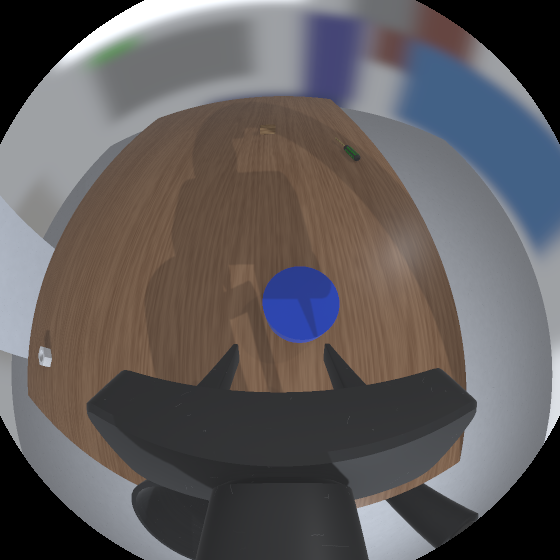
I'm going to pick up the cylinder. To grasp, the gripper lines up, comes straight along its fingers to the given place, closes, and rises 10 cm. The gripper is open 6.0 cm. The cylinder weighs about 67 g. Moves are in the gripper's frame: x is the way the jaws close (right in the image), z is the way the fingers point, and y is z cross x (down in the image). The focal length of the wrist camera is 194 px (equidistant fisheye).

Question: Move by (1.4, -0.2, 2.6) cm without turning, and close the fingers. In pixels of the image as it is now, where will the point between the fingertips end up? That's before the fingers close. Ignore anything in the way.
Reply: (298, 333)

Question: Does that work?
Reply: No

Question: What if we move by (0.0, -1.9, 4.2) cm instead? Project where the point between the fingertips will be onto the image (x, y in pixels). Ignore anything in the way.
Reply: (281, 308)

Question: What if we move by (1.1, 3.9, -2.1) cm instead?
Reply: (297, 410)

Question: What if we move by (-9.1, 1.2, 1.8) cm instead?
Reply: (178, 347)

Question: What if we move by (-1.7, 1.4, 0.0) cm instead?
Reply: (258, 368)
